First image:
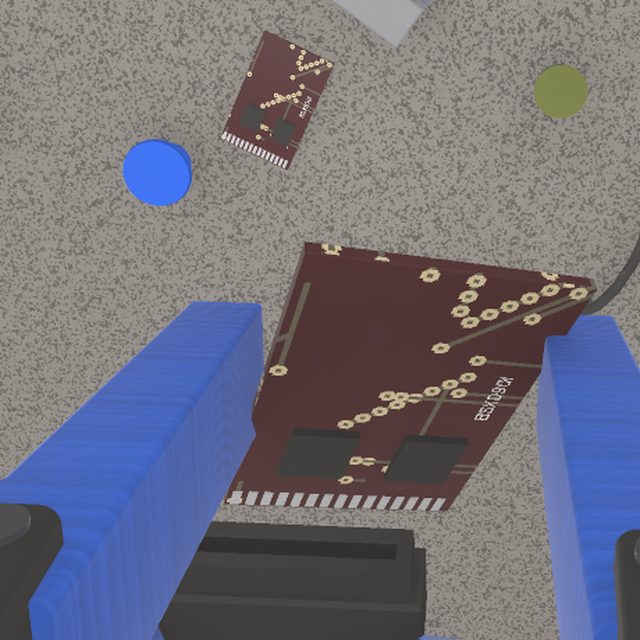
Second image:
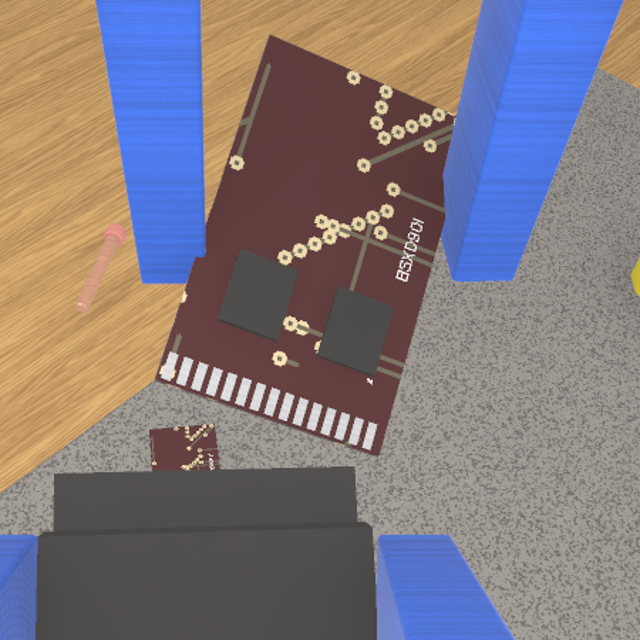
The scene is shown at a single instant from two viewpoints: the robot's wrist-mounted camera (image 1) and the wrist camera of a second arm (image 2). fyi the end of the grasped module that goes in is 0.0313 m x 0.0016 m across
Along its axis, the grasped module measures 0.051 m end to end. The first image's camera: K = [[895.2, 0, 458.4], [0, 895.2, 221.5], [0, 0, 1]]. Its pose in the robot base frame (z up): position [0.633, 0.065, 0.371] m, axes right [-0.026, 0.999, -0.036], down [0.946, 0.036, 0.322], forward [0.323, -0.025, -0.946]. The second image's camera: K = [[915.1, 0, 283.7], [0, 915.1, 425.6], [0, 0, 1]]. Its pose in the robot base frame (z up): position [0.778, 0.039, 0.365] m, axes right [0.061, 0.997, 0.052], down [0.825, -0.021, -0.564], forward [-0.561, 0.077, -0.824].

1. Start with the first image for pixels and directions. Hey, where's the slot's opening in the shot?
(283, 546)
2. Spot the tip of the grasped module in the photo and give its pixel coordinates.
(339, 503)
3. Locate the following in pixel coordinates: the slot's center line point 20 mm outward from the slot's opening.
(265, 464)
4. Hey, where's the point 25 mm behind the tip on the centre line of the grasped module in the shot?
(388, 404)
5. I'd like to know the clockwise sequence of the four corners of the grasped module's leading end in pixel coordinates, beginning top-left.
(224, 493), (445, 501), (446, 512), (223, 505)
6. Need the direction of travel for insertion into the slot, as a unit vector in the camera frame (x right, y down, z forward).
[-0.01, 0.76, 0.65]
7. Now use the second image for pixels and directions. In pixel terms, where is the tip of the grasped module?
(268, 419)
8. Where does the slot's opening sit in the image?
(206, 474)
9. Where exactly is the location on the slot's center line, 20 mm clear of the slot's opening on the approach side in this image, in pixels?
(203, 322)
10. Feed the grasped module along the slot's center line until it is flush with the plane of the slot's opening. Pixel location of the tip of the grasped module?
(270, 476)
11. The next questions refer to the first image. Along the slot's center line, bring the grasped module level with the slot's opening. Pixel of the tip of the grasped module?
(343, 532)
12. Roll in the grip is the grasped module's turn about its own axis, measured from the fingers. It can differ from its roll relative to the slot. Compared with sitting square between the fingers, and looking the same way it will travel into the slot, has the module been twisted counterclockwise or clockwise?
counterclockwise
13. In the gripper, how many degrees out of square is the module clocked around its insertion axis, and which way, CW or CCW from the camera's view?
10.4° CCW
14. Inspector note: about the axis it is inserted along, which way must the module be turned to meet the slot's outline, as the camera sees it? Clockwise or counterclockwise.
clockwise
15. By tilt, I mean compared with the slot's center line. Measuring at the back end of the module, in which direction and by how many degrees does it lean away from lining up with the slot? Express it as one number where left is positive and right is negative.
-16.7°
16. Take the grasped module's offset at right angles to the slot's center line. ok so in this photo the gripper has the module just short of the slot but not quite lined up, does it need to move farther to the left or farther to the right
farther to the left
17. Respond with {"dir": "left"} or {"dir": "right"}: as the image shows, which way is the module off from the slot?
{"dir": "right"}
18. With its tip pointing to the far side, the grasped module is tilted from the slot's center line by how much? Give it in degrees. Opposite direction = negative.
8.5
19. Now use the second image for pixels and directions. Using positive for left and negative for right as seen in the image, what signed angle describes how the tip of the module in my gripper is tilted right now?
18.5°
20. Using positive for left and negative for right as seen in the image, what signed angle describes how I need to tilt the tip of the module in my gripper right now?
-18.5°
